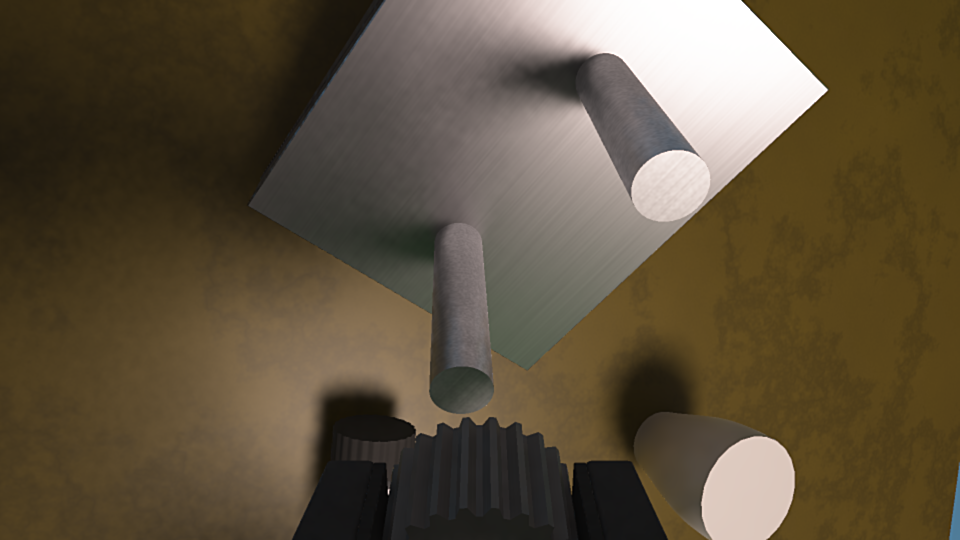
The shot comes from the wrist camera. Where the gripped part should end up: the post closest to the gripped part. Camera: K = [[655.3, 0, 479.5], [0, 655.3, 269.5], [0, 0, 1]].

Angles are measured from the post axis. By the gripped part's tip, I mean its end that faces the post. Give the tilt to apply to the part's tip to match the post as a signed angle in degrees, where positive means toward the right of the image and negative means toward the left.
-2°

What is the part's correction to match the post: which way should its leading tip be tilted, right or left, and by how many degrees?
Left, 2 degrees

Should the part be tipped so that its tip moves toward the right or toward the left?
Its tip should move toward the left.

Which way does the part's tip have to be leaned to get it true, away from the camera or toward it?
Toward

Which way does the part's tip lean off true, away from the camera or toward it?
Away

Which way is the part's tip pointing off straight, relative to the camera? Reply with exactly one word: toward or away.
away

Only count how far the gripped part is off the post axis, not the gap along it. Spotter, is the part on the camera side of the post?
Yes

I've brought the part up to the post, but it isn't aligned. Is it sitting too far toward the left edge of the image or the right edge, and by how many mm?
The right edge, 3 mm
